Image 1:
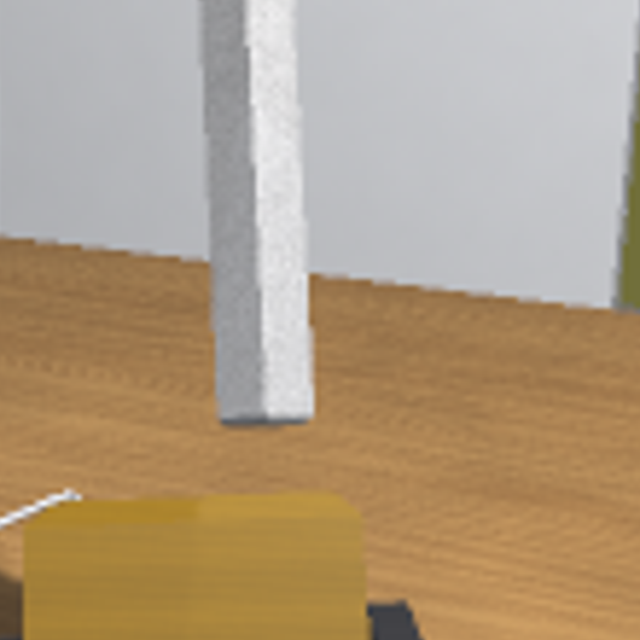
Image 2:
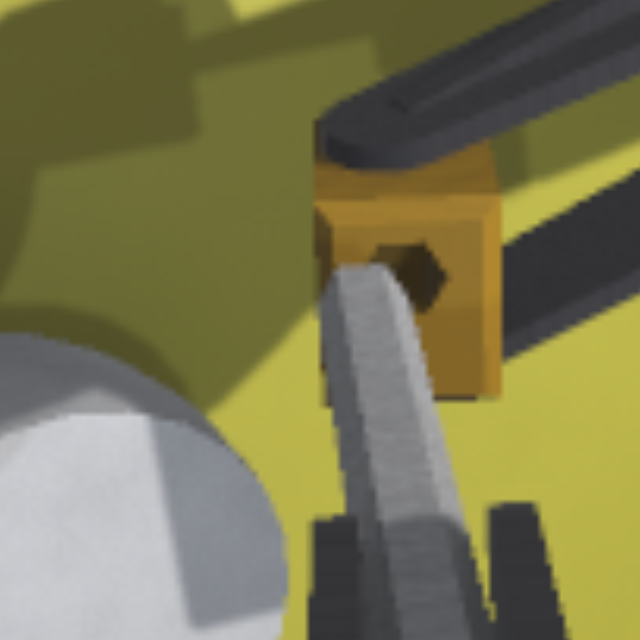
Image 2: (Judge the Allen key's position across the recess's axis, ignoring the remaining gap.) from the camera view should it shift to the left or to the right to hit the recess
to the right
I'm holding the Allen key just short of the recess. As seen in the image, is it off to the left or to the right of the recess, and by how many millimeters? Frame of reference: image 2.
To the left, 3.8 mm
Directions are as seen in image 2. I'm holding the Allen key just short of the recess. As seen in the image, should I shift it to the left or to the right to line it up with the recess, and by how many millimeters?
To the right, 3.8 mm
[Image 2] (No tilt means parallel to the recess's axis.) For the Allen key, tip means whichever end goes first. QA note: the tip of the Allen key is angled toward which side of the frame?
Left
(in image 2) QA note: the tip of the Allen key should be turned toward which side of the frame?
Right
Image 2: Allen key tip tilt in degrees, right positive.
-4
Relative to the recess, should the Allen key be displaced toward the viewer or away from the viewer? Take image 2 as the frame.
Away from the viewer
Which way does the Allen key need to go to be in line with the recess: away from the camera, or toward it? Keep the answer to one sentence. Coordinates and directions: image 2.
It needs to go away from the camera.
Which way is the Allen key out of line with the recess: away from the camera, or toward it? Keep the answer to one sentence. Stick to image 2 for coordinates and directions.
It is out of line toward the camera.
